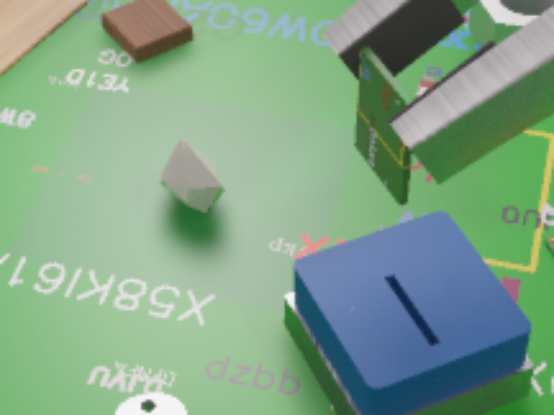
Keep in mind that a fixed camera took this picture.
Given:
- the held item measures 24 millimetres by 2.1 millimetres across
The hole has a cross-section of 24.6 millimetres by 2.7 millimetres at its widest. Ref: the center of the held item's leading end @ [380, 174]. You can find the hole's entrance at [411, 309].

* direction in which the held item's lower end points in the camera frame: [-0.02, 0.79, 0.62]
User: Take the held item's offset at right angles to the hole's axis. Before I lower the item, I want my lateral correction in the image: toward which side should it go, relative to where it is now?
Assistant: The right.
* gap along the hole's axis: 31 mm
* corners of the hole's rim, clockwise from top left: [384, 277], [393, 274], [440, 342], [430, 346]
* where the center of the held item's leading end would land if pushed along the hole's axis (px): [373, 257]
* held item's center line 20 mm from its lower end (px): [385, 114]
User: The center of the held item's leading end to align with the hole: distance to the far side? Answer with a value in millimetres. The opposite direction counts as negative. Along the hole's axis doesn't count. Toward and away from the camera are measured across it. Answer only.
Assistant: -16
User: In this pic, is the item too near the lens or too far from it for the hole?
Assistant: Too far
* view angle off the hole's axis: 41°
